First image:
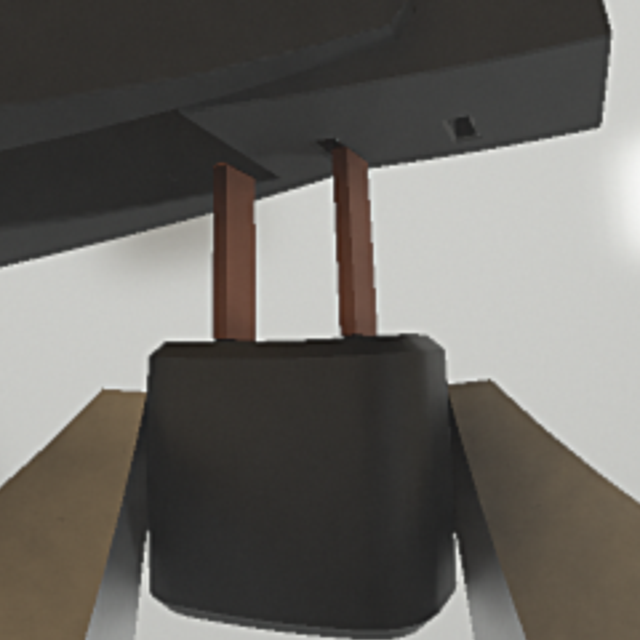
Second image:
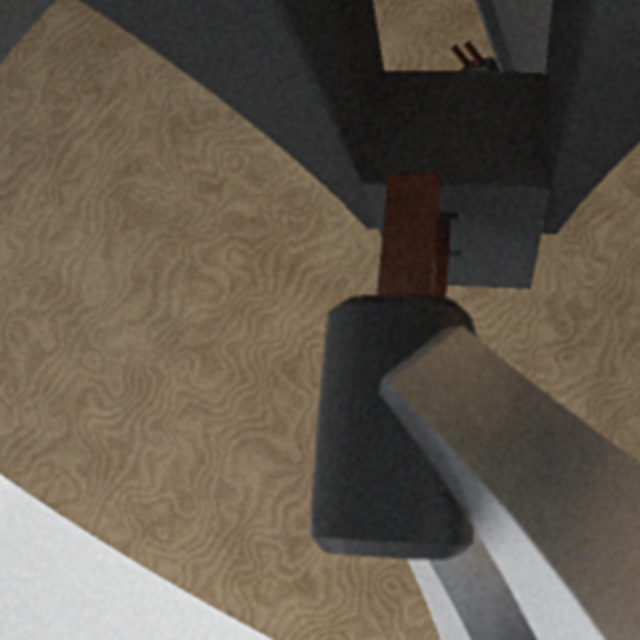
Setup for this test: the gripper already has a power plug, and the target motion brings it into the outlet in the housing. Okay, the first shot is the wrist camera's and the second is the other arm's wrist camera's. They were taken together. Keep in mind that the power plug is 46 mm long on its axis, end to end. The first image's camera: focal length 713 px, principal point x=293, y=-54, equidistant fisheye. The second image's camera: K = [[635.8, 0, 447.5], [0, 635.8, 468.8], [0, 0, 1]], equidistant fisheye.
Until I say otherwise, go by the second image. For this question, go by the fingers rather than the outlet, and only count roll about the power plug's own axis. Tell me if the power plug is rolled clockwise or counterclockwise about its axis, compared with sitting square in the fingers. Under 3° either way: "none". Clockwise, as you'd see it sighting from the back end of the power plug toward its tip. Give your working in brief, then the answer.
Across its tip, its midline runs from x=398, y=200 to x=445, y=199
Square in the fingers, that would run from x=398, y=195 to x=444, y=204
So it's rolled about 24° counterclockwise
Answer: counterclockwise
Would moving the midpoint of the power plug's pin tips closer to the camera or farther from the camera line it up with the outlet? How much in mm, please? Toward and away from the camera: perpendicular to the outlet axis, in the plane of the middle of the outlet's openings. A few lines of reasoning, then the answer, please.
The second image: tip at x=421, y=199, outlet at x=437, y=236
The first image: tip at x=290, y=161, outlet at x=396, y=141
Let g be the gap along the axis, d the offset away from the second image's camera, and s the offset to the right in the second image
s ≈ -2.5 mm
In the second image it looks -4.8 mm out along the axis: 0.9 g + 0.45 d + 0.01 s = -4.8
In the first image it looks -10.8 mm across the axis (right is positive): 1.0 d - 0.09 s = -10.8
Solving: g = 0.2 mm, d = -11.0 mm
Answer: 11.0 mm farther
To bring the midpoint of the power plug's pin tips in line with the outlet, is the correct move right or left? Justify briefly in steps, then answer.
Tip at x=421, y=199, outlet at x=437, y=236
Gap along the axis ≈ 0.2 mm
Pushed straight in, it lands at x=422, y=198
Its miss has a component of 17.6 px left
Scale that way ≈ 7.17 px/mm
Offset = 17.6 / 7.17 = 2.5 mm
Answer: right
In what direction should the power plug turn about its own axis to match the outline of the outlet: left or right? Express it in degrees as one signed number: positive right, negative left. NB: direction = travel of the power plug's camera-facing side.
3
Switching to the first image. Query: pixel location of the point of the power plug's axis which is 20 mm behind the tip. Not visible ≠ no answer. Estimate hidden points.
x=295, y=359
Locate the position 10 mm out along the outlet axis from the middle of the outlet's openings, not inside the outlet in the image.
x=404, y=243
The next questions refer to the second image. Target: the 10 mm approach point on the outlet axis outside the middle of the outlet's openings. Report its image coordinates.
x=433, y=298
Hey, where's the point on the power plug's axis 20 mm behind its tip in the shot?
x=411, y=342
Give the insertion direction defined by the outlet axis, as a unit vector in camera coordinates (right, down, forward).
[0.05, -0.99, 0.10]
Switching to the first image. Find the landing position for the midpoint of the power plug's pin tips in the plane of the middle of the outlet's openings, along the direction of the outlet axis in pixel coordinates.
x=290, y=160
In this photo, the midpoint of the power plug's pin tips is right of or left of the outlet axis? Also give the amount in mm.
10.5 mm left
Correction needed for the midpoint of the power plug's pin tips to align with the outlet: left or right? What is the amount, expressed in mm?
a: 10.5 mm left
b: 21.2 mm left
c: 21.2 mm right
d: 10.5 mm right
d
